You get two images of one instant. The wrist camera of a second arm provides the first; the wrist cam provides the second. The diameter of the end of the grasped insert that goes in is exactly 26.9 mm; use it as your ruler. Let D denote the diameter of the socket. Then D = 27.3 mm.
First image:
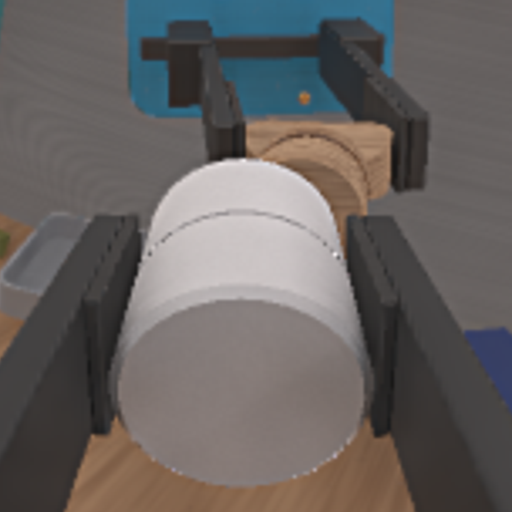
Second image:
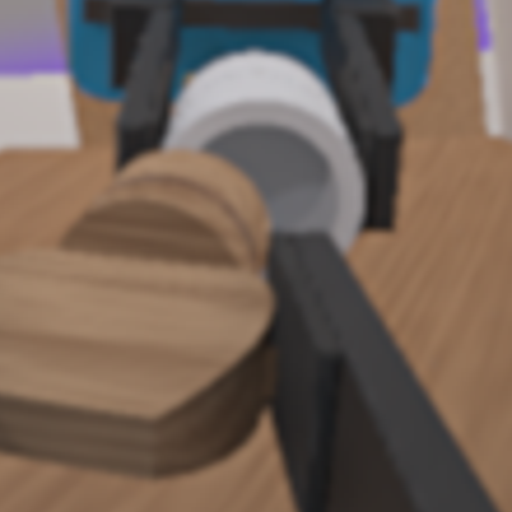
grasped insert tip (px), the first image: [300, 218]
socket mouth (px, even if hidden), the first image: [243, 246]
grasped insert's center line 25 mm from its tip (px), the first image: [311, 179]
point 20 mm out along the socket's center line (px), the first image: [244, 204]
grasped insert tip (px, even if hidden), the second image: [185, 229]
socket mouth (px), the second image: [258, 201]
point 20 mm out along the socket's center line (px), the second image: [261, 240]
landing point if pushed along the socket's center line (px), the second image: [189, 202]
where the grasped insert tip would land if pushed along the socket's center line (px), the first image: [305, 249]

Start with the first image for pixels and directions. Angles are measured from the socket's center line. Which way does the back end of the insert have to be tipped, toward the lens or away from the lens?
Toward the lens

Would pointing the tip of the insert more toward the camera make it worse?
Yes

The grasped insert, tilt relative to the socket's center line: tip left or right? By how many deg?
left, 9°

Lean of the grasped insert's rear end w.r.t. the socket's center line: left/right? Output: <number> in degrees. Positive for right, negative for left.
+9

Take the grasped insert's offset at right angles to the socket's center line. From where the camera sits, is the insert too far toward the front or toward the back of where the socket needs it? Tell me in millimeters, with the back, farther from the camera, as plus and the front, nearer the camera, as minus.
+1.5 mm

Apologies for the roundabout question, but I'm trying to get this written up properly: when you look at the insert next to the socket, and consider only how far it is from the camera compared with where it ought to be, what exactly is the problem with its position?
It's too far from the camera

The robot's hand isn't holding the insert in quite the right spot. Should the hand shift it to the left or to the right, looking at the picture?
It should shift it to the left.

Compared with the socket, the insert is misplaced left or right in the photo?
Right
